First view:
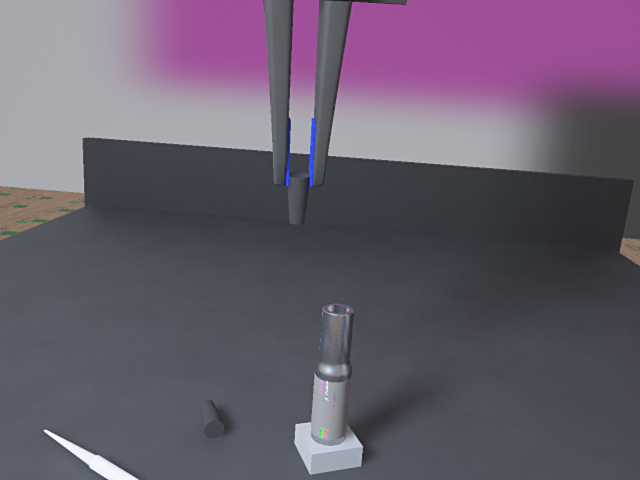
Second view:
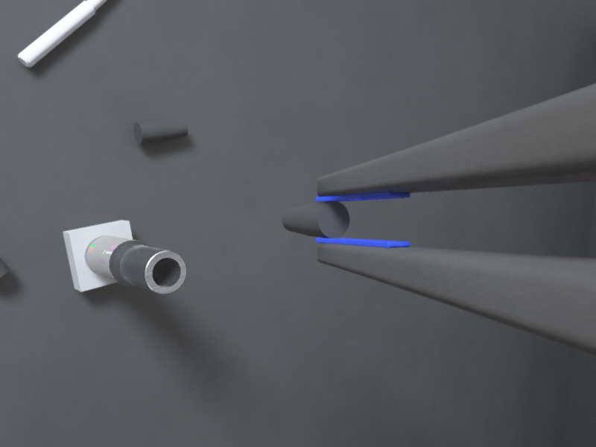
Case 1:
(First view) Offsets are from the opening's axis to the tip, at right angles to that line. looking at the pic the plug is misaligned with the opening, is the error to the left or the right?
to the left
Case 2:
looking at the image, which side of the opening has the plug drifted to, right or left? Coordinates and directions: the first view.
left
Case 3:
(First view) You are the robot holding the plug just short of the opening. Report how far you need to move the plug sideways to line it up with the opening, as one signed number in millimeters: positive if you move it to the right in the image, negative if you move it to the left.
+28.2 mm
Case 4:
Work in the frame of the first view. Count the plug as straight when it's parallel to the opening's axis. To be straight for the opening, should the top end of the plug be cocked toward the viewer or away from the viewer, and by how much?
Away from the viewer, 9°
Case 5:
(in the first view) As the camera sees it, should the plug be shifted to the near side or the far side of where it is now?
the near side
